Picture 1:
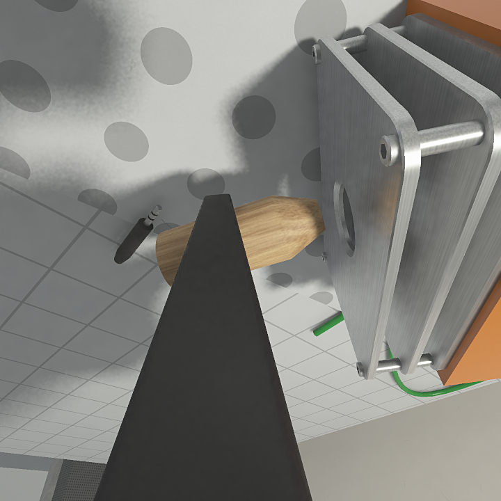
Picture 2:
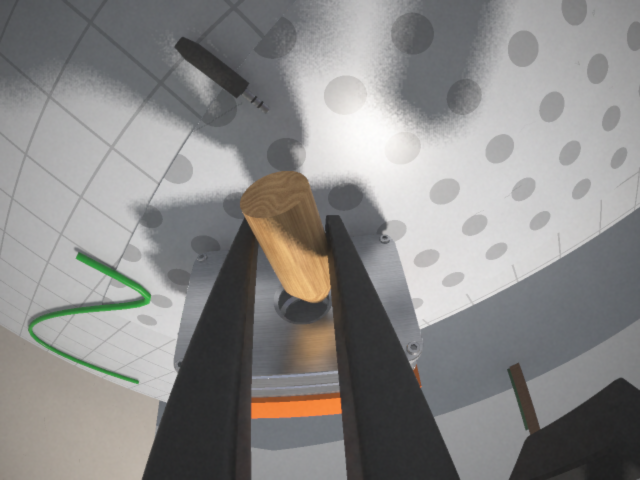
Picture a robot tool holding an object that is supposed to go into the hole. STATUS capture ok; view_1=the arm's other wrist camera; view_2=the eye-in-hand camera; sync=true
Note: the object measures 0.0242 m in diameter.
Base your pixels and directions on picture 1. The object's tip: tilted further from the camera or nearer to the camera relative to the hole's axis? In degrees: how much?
5.9° nearer

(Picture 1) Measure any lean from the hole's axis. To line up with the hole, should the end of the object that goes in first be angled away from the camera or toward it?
away

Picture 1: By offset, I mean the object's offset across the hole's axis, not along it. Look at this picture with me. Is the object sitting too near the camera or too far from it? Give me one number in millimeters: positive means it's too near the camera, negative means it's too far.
+7.4 mm

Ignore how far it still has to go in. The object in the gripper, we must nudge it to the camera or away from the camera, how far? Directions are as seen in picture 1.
Away from the camera, 7.4 mm.

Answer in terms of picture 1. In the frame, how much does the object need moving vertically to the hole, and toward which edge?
2.9 mm, toward the bottom edge

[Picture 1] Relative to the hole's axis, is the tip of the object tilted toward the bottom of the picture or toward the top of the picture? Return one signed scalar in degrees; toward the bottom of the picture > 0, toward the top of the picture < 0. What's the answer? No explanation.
-6.6

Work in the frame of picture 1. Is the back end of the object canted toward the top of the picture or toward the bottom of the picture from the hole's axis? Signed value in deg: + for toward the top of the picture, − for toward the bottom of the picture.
-6.6
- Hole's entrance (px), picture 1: (343, 218)
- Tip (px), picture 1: (321, 214)
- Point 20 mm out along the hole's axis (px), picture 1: (290, 228)
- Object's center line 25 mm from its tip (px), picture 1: (254, 235)
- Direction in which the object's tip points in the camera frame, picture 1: [0.94, -0.29, -0.20]
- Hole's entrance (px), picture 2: (303, 298)
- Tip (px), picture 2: (316, 292)
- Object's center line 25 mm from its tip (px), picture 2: (301, 258)
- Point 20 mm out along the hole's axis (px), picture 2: (297, 273)
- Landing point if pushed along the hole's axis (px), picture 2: (318, 303)
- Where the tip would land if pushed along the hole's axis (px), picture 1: (346, 209)
